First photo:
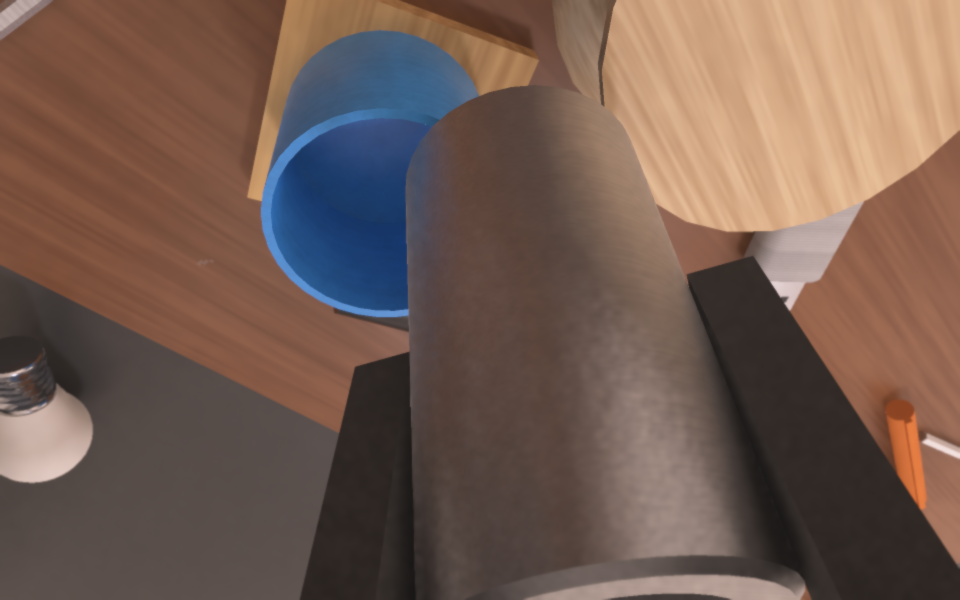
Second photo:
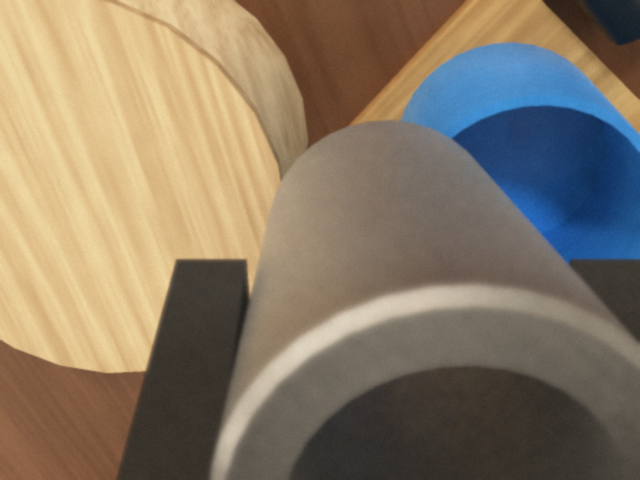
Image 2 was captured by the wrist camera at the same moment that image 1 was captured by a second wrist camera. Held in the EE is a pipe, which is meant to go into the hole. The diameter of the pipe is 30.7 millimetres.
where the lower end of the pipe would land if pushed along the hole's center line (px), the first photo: (516,173)
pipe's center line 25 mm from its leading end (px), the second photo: (403,315)
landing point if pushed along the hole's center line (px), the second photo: (383,222)
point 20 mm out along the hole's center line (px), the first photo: (391,317)
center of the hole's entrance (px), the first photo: (388,225)
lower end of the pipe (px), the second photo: (383,236)
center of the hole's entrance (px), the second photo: (529,222)

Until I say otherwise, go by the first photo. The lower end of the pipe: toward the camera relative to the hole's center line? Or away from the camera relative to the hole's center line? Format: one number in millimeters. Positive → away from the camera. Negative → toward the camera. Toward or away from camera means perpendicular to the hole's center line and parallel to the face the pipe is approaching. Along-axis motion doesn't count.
-5.1

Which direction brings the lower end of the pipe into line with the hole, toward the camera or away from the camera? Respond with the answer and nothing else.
away

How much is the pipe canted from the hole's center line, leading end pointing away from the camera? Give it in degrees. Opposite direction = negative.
-9

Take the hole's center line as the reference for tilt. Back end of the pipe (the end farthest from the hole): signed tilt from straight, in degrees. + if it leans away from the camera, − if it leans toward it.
9°
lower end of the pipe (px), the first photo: (520,188)
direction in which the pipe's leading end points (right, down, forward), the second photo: [0.00, -0.33, 0.94]

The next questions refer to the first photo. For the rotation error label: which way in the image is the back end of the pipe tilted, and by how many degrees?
Left, 3°
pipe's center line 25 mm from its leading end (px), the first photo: (550,336)
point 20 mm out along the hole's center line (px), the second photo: (559,301)
